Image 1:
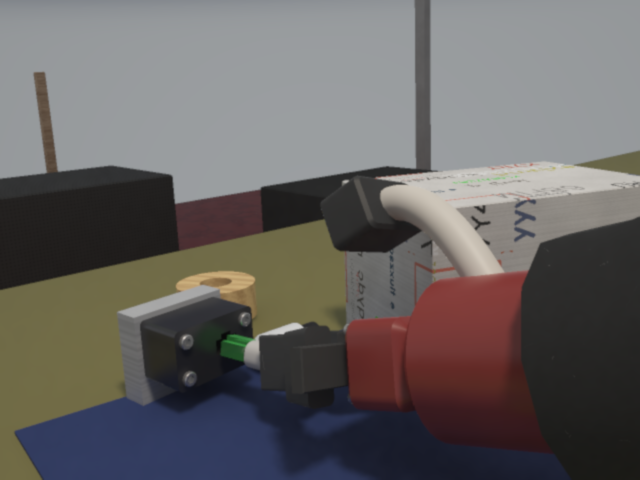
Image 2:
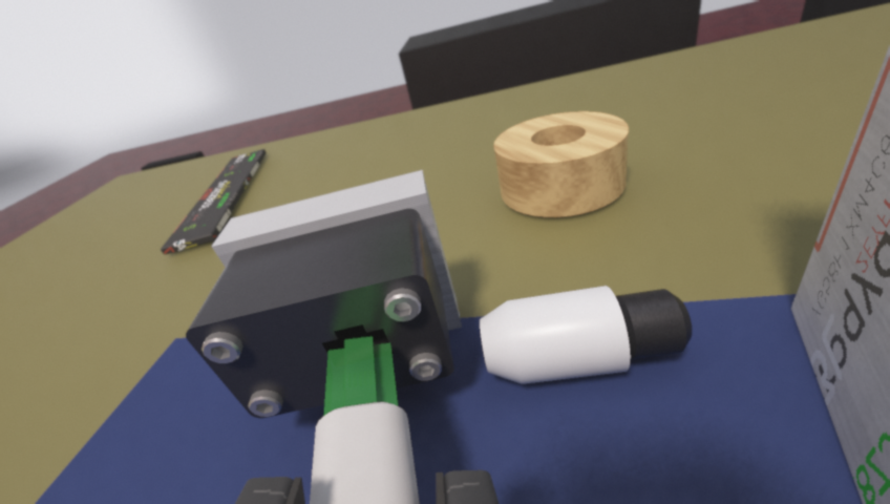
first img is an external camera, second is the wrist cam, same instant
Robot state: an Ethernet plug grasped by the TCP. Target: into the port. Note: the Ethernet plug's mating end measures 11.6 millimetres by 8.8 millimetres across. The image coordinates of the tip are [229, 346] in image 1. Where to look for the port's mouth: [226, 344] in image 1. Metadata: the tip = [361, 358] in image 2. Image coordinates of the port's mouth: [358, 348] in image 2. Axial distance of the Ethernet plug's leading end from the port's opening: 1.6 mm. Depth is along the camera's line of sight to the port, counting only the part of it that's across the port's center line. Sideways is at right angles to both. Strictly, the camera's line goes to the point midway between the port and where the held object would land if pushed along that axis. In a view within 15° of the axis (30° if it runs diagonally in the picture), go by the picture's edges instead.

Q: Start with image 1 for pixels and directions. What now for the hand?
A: Swing the Ethernet plug's back end 3° down in the image and 4° toward the camera, pivoting on its tip. Roll it 14° counterclockwise, as seen from its back end. Shift the Ethernet plug 0.7 mm up in the image and 0.8 mm toward the camera. Then push it straight in.
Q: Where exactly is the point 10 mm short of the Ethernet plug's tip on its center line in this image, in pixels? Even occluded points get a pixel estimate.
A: [245, 350]
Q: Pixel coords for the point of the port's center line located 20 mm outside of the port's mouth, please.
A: [256, 354]
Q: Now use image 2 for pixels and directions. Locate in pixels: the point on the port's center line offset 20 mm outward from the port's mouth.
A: [349, 446]
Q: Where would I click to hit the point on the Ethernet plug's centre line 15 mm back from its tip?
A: [363, 426]
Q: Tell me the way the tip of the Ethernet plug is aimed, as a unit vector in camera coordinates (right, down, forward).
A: [-0.18, -0.52, 0.84]
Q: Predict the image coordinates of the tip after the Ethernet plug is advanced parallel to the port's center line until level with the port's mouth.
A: [361, 351]
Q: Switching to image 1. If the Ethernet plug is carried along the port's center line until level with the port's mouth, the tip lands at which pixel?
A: [227, 345]
